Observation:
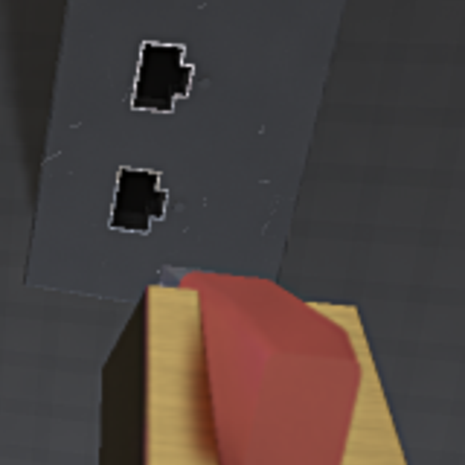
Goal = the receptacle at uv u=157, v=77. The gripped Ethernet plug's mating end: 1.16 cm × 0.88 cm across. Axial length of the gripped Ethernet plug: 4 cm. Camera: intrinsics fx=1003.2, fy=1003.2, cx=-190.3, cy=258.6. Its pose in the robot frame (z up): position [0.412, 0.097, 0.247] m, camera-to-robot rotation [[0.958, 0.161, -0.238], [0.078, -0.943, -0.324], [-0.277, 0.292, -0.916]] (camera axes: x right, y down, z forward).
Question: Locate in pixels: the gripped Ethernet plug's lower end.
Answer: [179, 309]
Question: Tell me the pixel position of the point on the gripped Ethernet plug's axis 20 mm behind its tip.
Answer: [230, 357]
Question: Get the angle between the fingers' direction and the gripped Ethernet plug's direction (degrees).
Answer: 42.5°
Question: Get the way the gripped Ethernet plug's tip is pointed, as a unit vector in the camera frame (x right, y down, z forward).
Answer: [0.07, -0.22, 0.97]
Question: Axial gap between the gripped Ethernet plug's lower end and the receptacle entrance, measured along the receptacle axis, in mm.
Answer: Can't tell exactly from nearly end-on: about 67 to 88 mm. A look from the side would help.
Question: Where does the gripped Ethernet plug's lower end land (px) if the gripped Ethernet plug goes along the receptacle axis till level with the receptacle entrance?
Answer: [157, 190]
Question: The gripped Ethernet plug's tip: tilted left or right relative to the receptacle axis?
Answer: Left
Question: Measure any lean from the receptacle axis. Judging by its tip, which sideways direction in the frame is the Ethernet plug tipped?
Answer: Left
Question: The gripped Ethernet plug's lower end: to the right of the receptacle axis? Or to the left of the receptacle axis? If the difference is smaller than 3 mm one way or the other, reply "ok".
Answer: ok
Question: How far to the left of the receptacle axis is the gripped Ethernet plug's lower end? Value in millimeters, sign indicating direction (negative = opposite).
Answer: -2.3
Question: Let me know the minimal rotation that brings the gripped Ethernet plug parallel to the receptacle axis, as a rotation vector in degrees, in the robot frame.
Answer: [6, -12, 0]
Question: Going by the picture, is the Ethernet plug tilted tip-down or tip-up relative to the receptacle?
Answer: tip-down
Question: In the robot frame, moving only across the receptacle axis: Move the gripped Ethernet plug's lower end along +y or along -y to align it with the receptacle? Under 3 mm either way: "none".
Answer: +y
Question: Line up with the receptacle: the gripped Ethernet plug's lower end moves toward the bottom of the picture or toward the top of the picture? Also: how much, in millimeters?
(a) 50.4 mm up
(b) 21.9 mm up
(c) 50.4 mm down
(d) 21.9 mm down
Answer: b
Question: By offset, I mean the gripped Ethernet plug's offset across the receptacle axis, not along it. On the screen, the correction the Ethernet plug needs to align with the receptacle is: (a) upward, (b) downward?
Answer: (a) upward
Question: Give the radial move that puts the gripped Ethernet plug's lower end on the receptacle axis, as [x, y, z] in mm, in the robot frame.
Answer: [-4.0, 21.6, 0.0]
